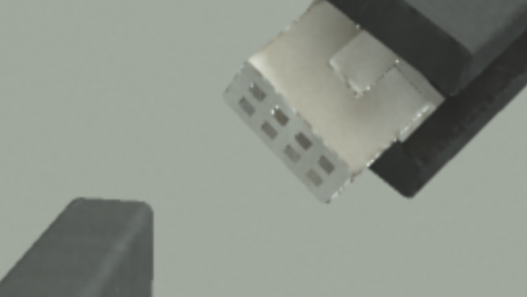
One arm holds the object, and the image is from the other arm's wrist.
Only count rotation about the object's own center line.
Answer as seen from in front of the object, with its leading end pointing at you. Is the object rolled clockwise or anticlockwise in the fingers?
Clockwise
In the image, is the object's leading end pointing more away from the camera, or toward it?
Toward
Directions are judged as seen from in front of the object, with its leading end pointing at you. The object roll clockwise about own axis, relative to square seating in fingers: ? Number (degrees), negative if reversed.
+14
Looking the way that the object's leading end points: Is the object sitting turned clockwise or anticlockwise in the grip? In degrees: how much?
Anticlockwise, 14°
